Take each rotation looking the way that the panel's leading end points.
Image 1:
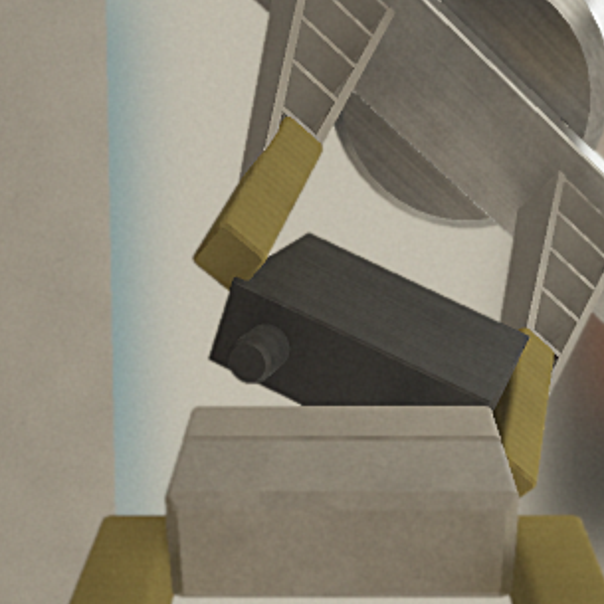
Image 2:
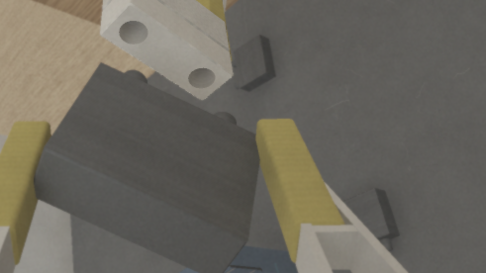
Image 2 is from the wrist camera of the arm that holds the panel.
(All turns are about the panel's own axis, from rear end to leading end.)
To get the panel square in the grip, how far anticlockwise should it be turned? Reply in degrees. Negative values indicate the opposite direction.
21
